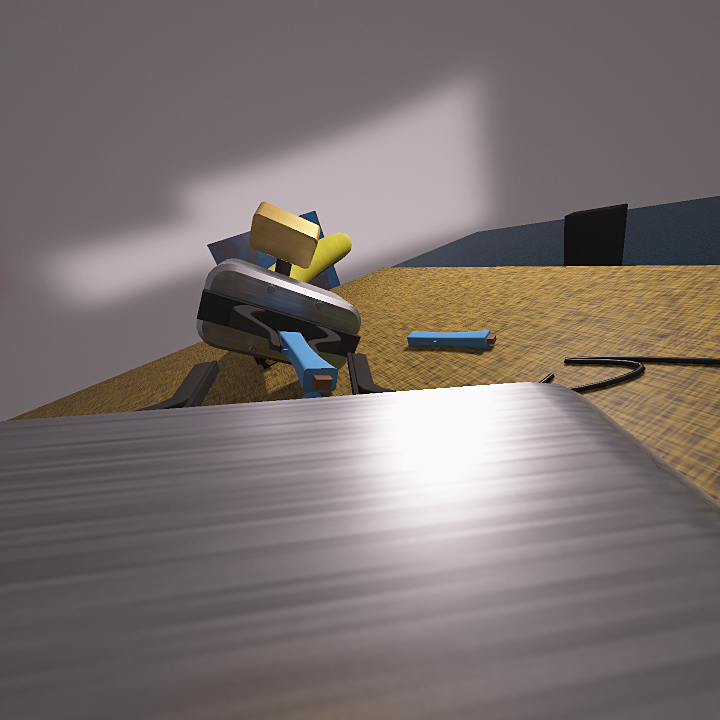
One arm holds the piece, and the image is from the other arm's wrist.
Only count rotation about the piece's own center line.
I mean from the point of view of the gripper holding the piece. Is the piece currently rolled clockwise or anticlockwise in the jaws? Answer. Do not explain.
clockwise
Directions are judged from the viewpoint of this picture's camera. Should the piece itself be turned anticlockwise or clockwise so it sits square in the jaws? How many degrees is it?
12° clockwise
